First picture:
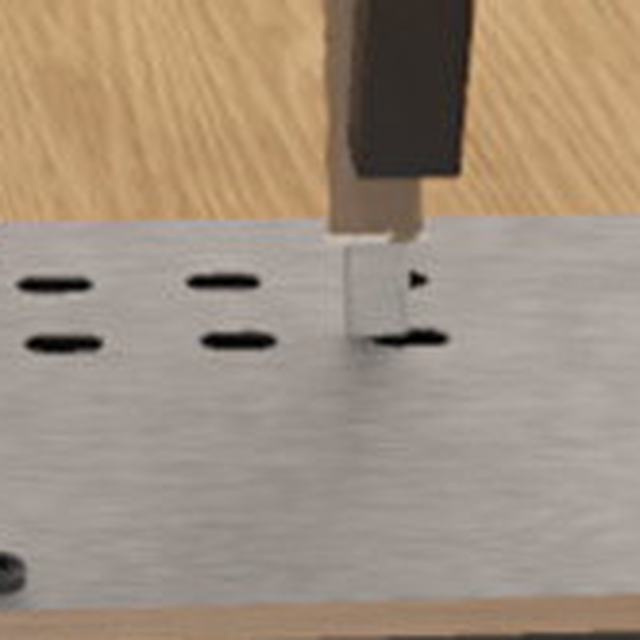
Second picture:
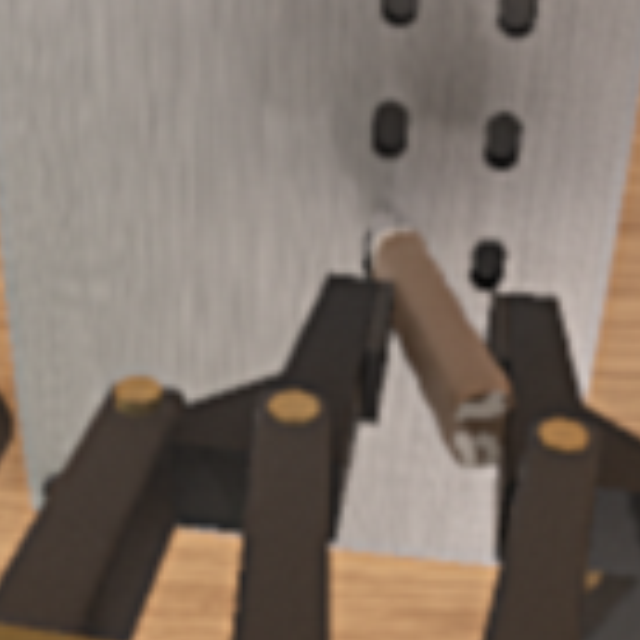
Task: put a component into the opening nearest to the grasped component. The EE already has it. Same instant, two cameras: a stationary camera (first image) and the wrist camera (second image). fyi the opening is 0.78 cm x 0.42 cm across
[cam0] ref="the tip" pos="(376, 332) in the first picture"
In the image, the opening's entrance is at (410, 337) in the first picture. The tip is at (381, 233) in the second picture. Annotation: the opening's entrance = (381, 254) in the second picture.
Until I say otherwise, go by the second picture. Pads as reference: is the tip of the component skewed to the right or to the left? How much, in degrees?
18° left
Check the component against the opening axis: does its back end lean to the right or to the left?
Right
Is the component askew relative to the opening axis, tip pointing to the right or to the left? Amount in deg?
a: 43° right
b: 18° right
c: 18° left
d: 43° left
c
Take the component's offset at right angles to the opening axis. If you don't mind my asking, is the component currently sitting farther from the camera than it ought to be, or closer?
closer
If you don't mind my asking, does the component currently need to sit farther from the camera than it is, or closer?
farther
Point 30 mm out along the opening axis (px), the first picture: (427, 58)
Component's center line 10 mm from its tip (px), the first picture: (375, 234)
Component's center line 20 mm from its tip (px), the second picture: (419, 305)
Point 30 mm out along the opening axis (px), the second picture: (356, 375)
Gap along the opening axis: 0.7 mm
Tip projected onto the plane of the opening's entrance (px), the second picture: (381, 231)
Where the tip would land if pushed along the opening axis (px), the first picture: (376, 338)
